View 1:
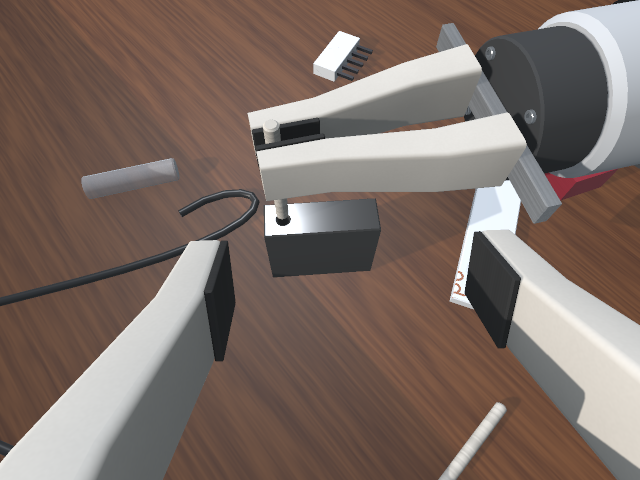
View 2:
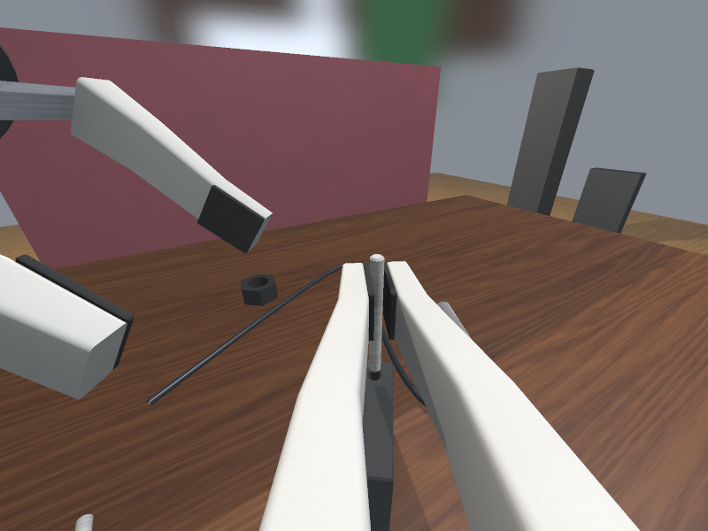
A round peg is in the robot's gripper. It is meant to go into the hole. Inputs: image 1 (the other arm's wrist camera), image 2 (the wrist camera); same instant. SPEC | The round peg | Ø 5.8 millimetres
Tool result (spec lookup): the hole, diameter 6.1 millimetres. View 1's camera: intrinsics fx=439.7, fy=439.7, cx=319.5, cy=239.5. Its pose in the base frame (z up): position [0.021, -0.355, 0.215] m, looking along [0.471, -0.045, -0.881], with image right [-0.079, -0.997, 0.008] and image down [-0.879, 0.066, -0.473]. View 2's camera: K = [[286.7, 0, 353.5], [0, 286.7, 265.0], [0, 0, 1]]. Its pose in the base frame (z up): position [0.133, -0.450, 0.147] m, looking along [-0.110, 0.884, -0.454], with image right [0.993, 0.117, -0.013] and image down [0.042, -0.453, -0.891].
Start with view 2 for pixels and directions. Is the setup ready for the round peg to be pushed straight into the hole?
Yes. It's lined up and straight, so guide it straight in.

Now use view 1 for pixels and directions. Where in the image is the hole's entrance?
(283, 219)

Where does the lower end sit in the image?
(282, 214)

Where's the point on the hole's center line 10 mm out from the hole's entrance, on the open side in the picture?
(281, 208)

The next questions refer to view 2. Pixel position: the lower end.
(374, 368)

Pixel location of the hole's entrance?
(374, 374)

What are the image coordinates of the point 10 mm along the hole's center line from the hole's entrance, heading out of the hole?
(374, 359)

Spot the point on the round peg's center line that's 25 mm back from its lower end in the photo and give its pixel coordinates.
(375, 327)

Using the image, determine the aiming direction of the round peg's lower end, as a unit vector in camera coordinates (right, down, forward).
[0.02, 0.89, 0.45]

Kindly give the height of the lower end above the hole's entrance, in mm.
4.2

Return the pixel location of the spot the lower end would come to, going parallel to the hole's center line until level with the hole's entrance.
(374, 374)

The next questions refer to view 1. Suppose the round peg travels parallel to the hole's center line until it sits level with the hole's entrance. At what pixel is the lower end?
(283, 219)
